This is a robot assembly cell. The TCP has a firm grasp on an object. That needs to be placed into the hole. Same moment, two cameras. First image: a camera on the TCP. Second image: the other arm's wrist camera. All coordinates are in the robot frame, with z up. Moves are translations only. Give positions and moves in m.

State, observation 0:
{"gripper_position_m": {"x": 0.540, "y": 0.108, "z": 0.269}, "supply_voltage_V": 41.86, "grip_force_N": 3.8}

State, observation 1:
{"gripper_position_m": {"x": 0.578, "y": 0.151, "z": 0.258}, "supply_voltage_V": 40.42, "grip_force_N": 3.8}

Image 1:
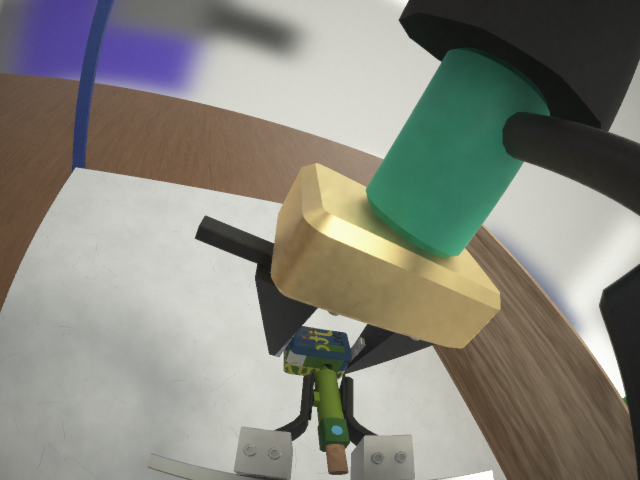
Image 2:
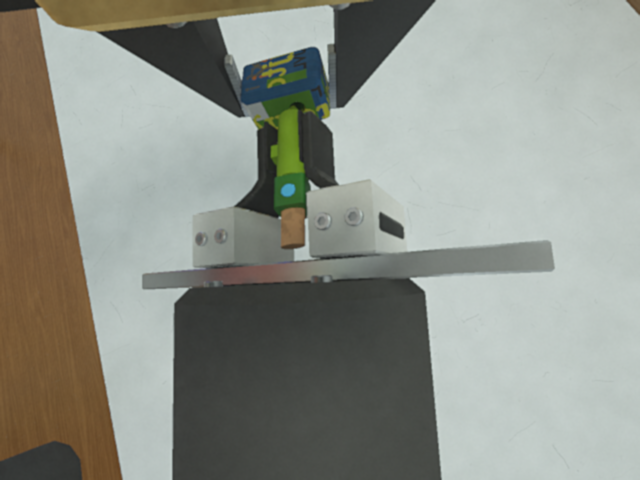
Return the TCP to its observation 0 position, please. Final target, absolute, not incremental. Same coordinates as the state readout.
{"x": 0.540, "y": 0.108, "z": 0.269}
